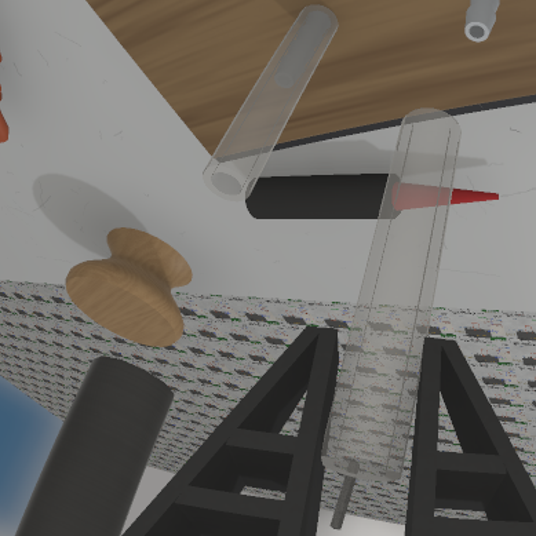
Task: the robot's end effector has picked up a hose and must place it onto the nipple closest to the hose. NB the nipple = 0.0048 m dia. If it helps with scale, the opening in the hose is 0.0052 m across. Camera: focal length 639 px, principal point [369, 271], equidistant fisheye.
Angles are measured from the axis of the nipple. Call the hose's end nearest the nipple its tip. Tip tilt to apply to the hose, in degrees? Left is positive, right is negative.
-4°
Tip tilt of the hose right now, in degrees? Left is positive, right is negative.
+4°
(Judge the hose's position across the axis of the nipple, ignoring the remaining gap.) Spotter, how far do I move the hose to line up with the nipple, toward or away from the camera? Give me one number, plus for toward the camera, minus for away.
+3.4 mm
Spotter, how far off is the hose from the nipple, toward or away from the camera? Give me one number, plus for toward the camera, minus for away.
-3.4 mm
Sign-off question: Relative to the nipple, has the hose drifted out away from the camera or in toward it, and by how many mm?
Out away from the camera, 3.4 mm
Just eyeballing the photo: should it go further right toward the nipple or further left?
It should go further right.
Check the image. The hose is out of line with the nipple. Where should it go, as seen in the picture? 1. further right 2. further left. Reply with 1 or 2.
1
